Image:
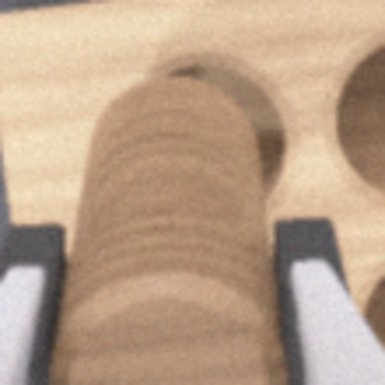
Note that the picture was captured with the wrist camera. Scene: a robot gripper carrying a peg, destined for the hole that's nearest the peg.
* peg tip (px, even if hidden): (173, 154)
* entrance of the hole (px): (204, 147)
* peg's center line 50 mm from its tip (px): (170, 297)
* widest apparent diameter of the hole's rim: 164 px
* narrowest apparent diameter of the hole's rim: 162 px
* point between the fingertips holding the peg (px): (170, 270)
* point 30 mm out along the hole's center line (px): (198, 166)

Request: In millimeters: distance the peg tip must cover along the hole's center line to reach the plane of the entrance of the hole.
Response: Can't tell exactly from nearly end-on: about 0 to 26 mm. A side view would help.
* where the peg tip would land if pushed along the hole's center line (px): (177, 146)
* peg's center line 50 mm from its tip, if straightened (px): (152, 193)

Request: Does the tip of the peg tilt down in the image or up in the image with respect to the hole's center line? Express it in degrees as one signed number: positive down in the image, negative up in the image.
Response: -12

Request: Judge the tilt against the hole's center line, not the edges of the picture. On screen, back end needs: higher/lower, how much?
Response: Higher, 12°

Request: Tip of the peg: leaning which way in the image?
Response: Left

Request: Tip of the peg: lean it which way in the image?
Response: Right
